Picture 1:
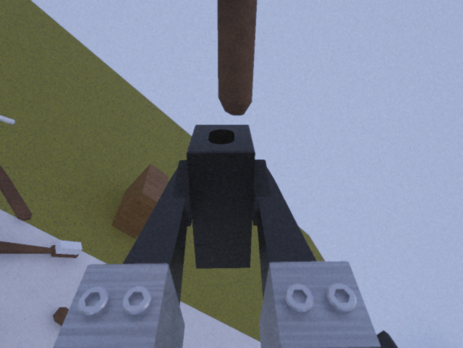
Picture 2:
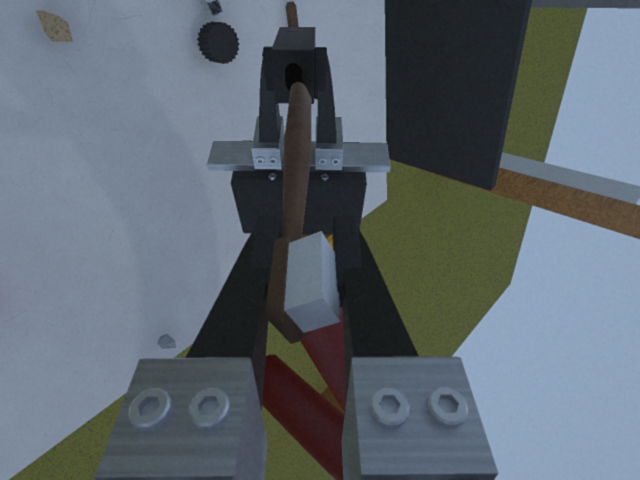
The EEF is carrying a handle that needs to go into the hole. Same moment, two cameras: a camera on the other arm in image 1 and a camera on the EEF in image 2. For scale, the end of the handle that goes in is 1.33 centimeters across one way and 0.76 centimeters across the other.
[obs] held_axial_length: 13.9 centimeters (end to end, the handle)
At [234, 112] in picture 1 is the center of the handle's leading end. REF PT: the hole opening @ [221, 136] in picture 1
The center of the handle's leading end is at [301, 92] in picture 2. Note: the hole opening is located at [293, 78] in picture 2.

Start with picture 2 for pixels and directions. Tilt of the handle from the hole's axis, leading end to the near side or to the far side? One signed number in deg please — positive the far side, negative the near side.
-1

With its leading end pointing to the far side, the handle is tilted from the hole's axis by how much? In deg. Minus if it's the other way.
-1

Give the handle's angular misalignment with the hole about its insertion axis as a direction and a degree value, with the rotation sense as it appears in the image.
anticlockwise 26 deg

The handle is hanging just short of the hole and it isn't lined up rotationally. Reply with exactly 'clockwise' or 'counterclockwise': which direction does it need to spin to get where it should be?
clockwise

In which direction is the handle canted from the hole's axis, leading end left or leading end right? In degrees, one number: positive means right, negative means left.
-1

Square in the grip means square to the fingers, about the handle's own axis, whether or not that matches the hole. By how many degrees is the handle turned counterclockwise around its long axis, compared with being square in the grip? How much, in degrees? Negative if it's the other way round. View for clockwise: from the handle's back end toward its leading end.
26

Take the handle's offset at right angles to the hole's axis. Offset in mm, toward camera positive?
-3 mm

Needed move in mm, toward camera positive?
3 mm

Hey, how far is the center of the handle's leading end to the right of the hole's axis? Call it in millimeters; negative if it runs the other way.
5

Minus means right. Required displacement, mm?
5 mm
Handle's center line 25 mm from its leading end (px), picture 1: [236, 19]
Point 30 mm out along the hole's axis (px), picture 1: [219, 37]
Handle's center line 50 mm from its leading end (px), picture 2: [298, 140]
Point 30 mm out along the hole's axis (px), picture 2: [289, 100]
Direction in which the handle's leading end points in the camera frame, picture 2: [-0.01, -0.66, 0.75]
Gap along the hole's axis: 9 mm
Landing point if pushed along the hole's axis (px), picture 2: [302, 86]
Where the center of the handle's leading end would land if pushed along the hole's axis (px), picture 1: [234, 140]
